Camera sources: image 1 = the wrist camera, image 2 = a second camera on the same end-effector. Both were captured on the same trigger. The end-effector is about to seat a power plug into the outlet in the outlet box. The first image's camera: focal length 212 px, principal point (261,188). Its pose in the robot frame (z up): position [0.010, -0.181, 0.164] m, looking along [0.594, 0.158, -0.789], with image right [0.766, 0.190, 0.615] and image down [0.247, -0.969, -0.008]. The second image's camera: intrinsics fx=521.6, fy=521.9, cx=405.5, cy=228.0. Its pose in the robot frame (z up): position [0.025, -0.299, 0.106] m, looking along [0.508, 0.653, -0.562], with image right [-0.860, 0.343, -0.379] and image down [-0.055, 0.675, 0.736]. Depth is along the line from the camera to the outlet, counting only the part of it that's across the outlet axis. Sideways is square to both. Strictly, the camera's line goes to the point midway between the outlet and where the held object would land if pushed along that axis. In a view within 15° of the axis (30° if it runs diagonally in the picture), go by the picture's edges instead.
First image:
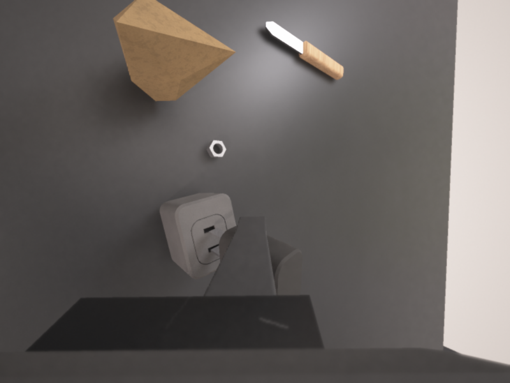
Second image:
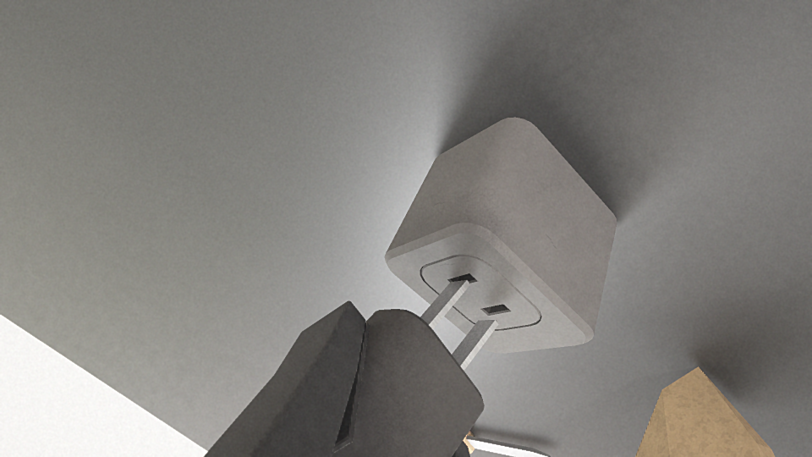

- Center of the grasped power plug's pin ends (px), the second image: (475,302)

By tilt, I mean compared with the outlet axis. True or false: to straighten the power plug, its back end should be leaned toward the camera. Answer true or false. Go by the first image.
true

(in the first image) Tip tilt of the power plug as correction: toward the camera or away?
As correction, the tip should be tilted 15° away from the camera.
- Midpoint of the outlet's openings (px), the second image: (479,295)
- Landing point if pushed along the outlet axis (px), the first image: (212,238)
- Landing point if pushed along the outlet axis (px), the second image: (477,295)
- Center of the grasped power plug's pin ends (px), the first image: (213,239)
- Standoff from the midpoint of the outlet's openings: 2.0 mm

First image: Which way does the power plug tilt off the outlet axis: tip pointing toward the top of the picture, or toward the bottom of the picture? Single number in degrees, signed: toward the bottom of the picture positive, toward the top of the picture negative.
-5

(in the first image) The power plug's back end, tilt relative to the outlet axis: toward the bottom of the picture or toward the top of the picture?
Down
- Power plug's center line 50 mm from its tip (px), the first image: (276,276)
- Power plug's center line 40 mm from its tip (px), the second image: (370,431)
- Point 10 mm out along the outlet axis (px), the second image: (466,329)
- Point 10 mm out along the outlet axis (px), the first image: (219,241)
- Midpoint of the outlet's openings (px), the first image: (211,238)
